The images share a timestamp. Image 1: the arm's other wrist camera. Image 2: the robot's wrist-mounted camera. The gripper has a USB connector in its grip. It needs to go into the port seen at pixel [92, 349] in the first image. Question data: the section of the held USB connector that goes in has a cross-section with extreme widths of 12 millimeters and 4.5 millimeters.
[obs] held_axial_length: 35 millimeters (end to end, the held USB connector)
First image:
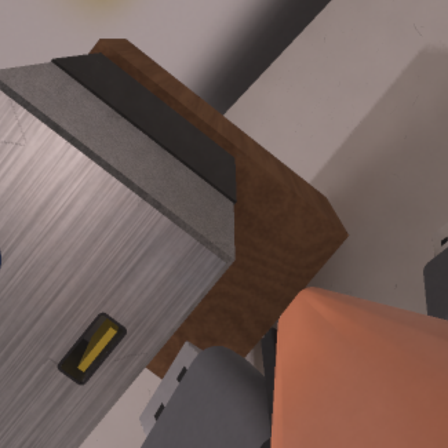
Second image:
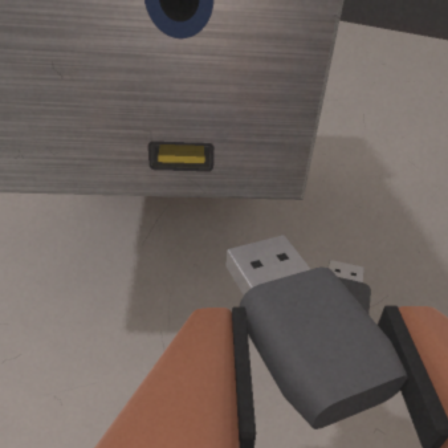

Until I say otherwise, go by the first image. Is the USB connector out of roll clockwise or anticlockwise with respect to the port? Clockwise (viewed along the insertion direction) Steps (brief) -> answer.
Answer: Across its leading end, its midline runs from (151, 426) to (198, 347)
Matched to the port, that would run from (149, 425) to (200, 348)
So it's rolled about 3° anticlockwise
So: anticlockwise

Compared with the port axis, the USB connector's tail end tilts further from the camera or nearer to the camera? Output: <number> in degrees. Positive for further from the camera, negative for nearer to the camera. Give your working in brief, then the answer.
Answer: Leading end at (175, 386)
10 mm back along its center line: (192, 414)
If it were straight, that would be at (168, 432)
The difference has a component of 21.3 px nearer to the camera
At about 7.49 px/mm, that's 21.3 / 7.49 = 2.8 mm
Its tail end leans asin(2.8 / 10) = 16° that way, so its leading end points further from the camera
So: -16

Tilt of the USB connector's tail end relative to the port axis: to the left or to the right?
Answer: right

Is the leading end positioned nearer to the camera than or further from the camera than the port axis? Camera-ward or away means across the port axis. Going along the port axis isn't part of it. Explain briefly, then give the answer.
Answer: The first image: leading end at (175, 386), port at (92, 349)
The second image: leading end at (254, 250), port at (181, 156)
Let g be the gap along the axis, d the offset away from the first image's camera, and s the offset to the right in the first image
s ≈ 14.0 mm
In the first image it looks 0.4 mm out along the axis: 0.51 g + 0.85 d - 0.1 s = 0.4
In the second image it looks 14.7 mm across the axis (right is positive): -0.91 d + 0.42 s = 14.7
Solving: g = 19.7 mm, d = -9.7 mm
So: nearer

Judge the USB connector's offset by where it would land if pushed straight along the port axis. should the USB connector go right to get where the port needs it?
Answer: no

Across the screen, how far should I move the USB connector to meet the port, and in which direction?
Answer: 14.0 mm to the left
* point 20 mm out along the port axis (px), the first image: (59, 422)
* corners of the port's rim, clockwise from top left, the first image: (102, 314), (124, 331), (81, 383), (59, 367)
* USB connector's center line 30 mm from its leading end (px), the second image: (341, 375)
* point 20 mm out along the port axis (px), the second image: (179, 204)
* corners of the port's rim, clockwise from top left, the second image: (150, 143), (211, 145), (210, 169), (152, 167)
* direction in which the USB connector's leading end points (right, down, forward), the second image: [-0.39, -0.72, 0.57]
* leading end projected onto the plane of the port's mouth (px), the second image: (245, 200)
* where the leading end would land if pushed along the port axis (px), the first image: (185, 320)

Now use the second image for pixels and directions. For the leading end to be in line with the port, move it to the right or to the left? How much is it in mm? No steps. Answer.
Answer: left, 12.9 mm

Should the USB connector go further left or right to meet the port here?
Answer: left
